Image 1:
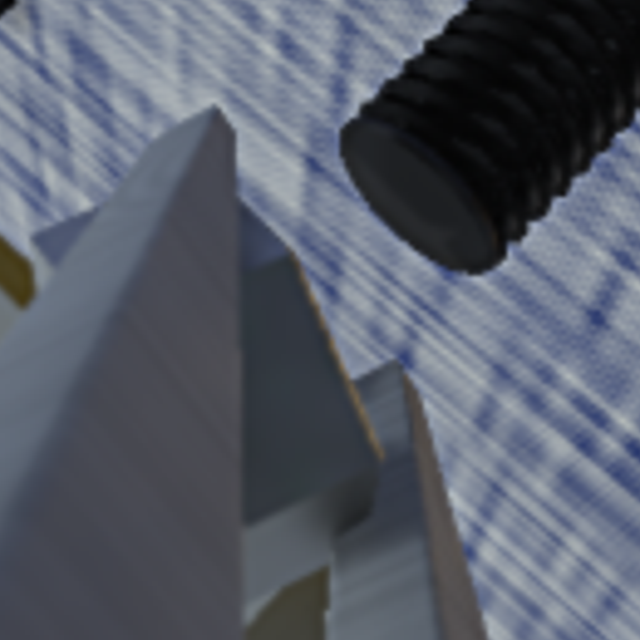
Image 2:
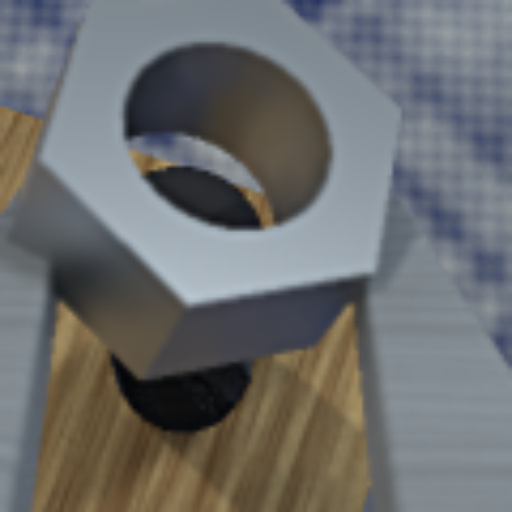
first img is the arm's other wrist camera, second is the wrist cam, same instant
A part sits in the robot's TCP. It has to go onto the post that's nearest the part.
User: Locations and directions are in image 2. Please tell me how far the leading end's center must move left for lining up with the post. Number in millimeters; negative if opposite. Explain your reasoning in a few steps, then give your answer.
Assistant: Leading end at (179, 220), post at (179, 246)
Gap along the axis ≈ 11.6 mm
Pushed straight on, it lands at (180, 274)
Its miss has a component of 0.8 px right
Scale that way ≈ 15.03 px/mm
Offset = 0.8 / 15.03 = 0.1 mm
Answer: +0.1
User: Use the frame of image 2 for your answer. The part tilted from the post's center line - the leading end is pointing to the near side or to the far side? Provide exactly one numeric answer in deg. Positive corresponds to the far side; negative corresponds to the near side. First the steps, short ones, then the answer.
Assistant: Leading end at (179, 220)
10 mm back along its center line: (227, 135)
If it were straight, that would be at (177, 164)
The difference has a component of 30.7 px to the far side
At about 16.97 px/mm, that's 30.7 / 16.97 = 1.8 mm
Its rear end leans asin(1.8 / 10) = 10° that way, so its leading end points to the near side
Answer: -10
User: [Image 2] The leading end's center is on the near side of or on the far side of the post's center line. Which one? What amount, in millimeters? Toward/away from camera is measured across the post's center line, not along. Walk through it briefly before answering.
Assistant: Image 2: leading end at (179, 220), post at (179, 246)
Image 1: leading end at (288, 350), post at (412, 202)
Let g be the gap along the axis, d the offset away from image 2's camera, and s the offset to the right in image 2
s ≈ 0.1 mm
In image 2 it looks 1.5 mm out along the axis: 0.29 g + 0.96 d = 1.5
In image 1 it looks 10.2 mm out along the axis: 0.93 g + 0.33 d - 0.17 s = 10.2
Solving: g = 11.7 mm, d = -2.0 mm
Answer: 2.0 mm to the near side
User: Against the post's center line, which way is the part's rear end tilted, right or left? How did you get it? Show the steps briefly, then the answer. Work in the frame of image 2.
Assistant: Leading end at (179, 220)
10 mm back along its center line: (227, 135)
If it were straight, that would be at (177, 164)
The difference has a component of 51.5 px right
At about 18.07 px/mm, that's 51.5 / 18.07 = 2.9 mm
Its rear end leans asin(2.9 / 10) = 17° that way, so its leading end points left
Answer: right
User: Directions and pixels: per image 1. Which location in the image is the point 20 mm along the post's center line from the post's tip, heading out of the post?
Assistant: (162, 456)
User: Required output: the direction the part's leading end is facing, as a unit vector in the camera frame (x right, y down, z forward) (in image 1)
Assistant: [0.88, -0.39, 0.28]
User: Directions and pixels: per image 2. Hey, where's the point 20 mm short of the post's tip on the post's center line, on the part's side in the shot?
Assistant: (175, 141)
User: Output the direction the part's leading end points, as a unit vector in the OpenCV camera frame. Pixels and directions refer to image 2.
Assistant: [-0.29, 0.53, 0.80]
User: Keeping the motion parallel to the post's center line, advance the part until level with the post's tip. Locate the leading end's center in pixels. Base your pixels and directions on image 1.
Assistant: (431, 204)
